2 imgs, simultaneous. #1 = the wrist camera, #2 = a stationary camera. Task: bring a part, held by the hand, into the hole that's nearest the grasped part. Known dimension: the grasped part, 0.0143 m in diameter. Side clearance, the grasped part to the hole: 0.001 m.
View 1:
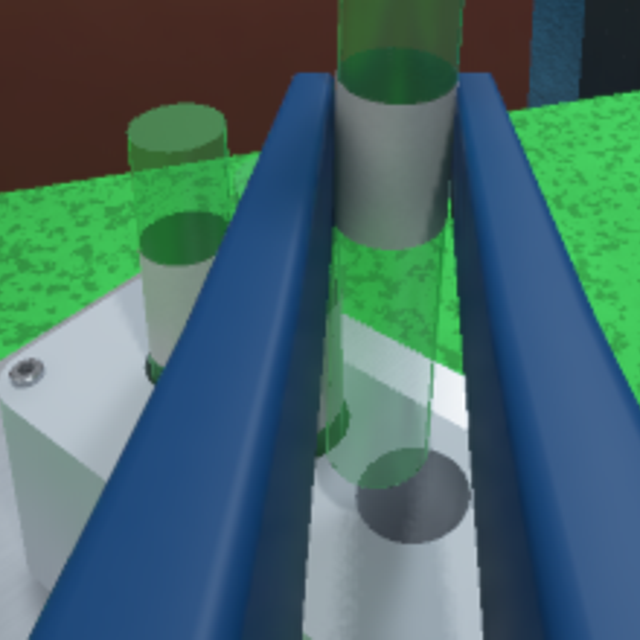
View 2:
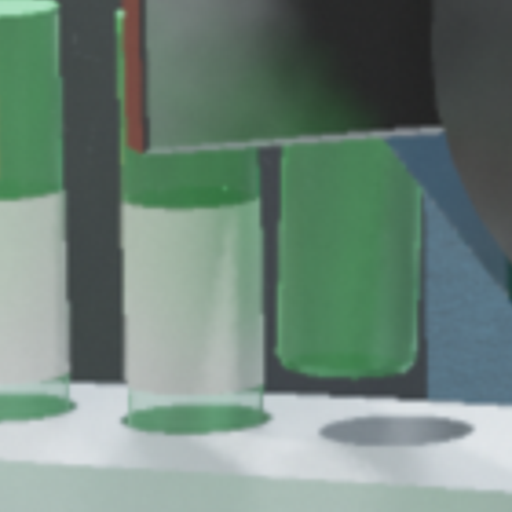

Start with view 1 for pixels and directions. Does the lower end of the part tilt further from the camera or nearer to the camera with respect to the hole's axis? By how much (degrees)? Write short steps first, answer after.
Lower end at [377, 449]
50 mm back along its center line: [393, 141]
If it were straight, that would be at [375, 136]
The difference has a component of 4.1 px nearer to the camera
At about 4.23 px/mm, that's 4.1 / 4.23 = 1.0 mm
Its top leans asin(1.0 / 50) = 1° that way, so its lower end points further from the camera
So: further, 1°
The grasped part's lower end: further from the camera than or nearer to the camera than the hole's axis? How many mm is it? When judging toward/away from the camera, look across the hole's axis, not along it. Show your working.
View 1: lower end at [377, 449], hole at [413, 493]
View 2: lower end at [345, 364], hole at [396, 430]
Let g be the gap along the axis, d the offset away from view 1's camera, and s the offset to the right in view 1
s ≈ -5.1 mm
In view 1 it looks 5.5 mm out along the axis: 0.67 g + 0.74 d + 0.02 s = 5.5
In view 2 it looks 6.9 mm out along the axis: 0.98 g + 0.2 d + 0.06 s = 6.9
Solving: g = 7.1 mm, d = 1.1 mm
So: further, 1.1 mm
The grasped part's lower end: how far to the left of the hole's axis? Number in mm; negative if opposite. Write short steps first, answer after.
Lower end at [377, 449], hole at [413, 493]
Gap along the axis ≈ 7.2 mm
Pushed straight in, it lands at [377, 488]
Its miss has a component of 35.7 px to the left
Scale that way ≈ 7.06 px/mm
Offset = 35.7 / 7.06 = 5.1 mm
So: 5.1
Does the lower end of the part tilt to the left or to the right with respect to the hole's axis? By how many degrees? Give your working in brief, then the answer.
Lower end at [377, 449]
50 mm back along its center line: [393, 141]
If it were straight, that would be at [375, 136]
The difference has a component of 18.4 px to the right
At about 8.19 px/mm, that's 18.4 / 8.19 = 2.2 mm
Its top leans asin(2.2 / 50) = 3° that way, so its lower end points to the left
So: left, 3°
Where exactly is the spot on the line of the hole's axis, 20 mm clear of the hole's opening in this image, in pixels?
[414, 381]
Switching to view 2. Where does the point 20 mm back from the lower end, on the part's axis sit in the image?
[352, 174]
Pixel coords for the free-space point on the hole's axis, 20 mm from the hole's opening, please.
[393, 241]
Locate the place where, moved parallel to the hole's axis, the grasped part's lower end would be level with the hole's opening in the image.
[347, 432]
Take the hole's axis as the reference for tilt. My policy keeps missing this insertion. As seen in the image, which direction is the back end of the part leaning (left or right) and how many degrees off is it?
Right, 3 degrees
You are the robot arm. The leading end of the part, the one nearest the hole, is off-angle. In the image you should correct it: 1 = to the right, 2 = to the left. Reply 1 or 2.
1
